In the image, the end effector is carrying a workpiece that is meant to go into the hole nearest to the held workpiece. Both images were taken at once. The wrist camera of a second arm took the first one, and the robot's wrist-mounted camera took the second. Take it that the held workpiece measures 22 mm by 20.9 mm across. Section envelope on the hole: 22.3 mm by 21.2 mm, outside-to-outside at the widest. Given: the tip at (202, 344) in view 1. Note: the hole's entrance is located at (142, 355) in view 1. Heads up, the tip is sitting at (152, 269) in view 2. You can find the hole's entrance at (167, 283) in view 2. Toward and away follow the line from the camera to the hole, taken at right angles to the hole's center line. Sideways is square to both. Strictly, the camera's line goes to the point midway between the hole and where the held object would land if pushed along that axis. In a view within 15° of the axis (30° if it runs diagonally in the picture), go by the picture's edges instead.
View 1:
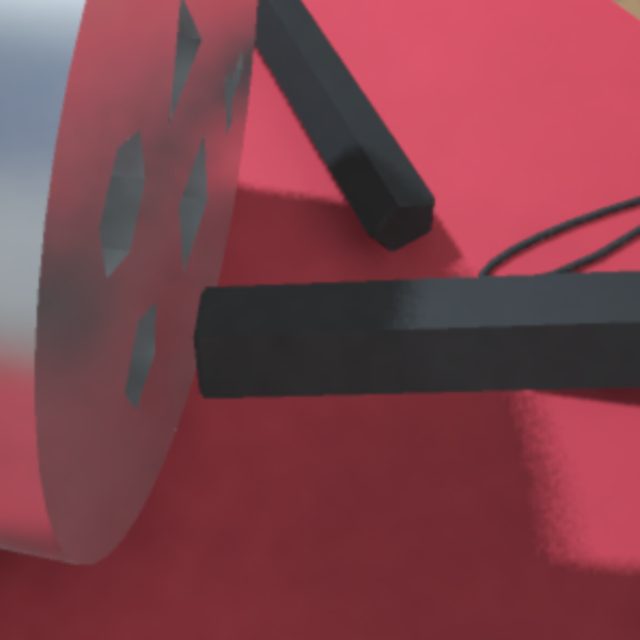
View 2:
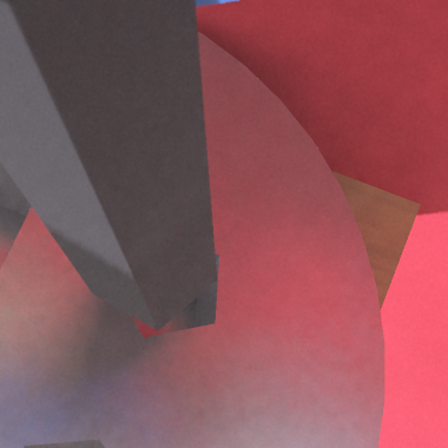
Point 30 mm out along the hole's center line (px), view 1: (284, 380)
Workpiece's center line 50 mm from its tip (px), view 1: (447, 336)
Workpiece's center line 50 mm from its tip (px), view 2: (117, 171)
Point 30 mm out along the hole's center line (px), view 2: (189, 230)
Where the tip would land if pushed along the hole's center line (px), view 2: (146, 288)
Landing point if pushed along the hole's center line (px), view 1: (146, 334)
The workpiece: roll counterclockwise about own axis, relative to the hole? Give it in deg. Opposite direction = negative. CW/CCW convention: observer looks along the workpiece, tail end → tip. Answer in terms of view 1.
+28.2
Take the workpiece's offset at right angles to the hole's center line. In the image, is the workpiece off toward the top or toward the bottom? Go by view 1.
Top
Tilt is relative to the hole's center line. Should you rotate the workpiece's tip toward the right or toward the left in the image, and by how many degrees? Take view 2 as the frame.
Toward the left, 8.9°
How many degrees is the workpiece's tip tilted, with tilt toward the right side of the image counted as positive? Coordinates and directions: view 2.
8.9°
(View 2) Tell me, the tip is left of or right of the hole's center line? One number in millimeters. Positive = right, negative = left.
-4
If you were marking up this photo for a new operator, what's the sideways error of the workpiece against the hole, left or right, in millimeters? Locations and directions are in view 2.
Left, 4 mm
